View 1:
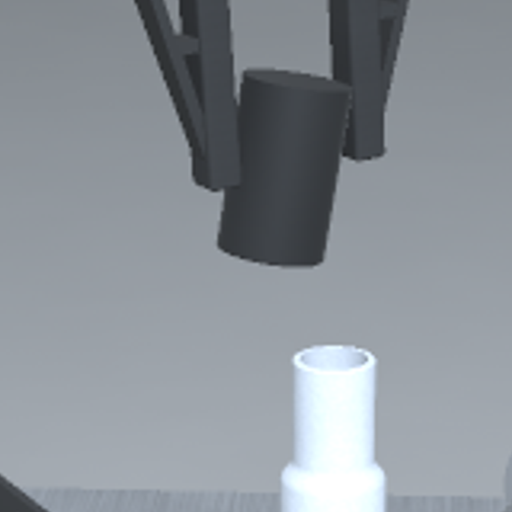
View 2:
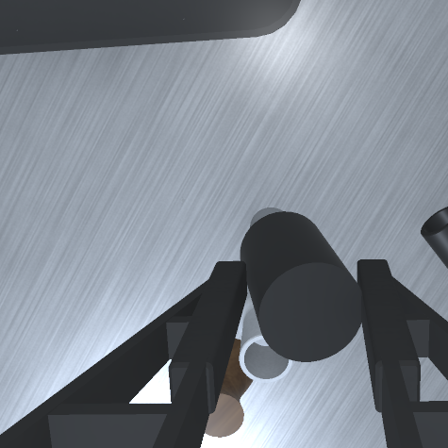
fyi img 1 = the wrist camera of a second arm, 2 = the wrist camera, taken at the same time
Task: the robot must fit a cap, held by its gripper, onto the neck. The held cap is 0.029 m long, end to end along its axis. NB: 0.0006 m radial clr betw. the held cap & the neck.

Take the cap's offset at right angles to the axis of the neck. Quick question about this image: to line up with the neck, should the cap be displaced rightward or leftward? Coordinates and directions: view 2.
It should be displaced leftward.
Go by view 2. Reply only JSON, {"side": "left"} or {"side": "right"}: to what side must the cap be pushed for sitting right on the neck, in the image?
{"side": "left"}
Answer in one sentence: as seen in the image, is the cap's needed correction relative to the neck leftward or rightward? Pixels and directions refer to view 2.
Its needed correction is leftward.
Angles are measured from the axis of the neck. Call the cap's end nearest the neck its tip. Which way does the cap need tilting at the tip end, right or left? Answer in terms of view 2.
Right
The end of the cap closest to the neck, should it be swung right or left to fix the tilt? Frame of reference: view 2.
It should be swung right.
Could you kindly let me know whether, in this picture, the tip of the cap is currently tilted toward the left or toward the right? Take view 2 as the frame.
The tip is tilted toward the left.
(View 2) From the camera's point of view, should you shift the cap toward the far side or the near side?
The far side
